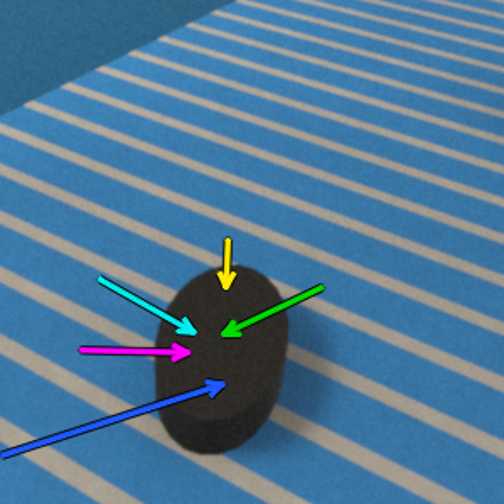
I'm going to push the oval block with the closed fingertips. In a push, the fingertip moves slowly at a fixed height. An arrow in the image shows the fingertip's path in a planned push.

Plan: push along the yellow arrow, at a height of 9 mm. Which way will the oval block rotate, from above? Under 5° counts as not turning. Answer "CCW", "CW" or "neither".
neither
